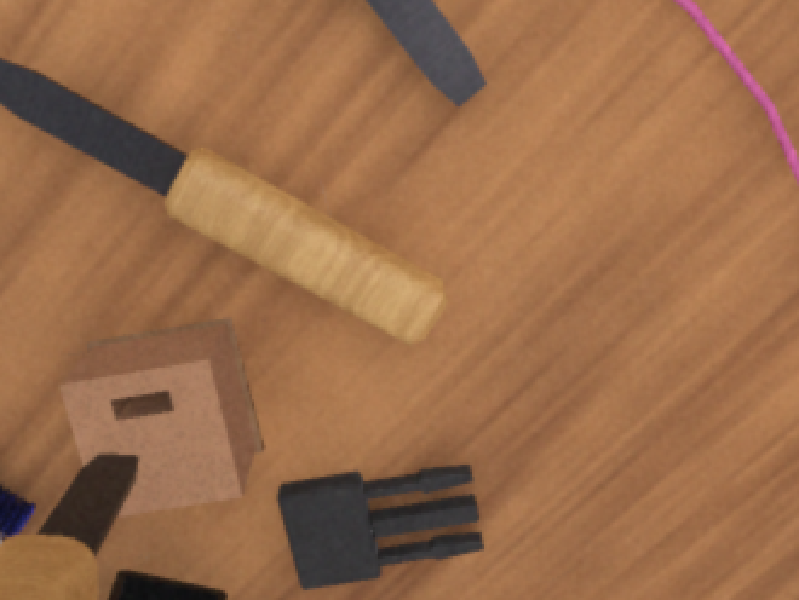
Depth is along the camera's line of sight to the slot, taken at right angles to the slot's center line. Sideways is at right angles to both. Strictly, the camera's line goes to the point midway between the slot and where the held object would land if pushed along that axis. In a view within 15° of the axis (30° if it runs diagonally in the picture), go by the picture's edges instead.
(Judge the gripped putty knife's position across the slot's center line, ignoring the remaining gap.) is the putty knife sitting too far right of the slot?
yes
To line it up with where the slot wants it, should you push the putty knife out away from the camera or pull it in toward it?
Pull in
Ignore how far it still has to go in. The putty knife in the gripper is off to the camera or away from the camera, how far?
Away from the camera, 1.7 mm.
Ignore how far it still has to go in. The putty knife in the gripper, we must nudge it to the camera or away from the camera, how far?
To the camera, 1.7 mm.
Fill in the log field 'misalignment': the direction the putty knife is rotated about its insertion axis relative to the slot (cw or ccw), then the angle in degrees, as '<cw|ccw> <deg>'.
cw 14
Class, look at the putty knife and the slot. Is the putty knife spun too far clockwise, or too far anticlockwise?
clockwise
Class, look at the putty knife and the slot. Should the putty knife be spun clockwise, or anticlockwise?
anticlockwise
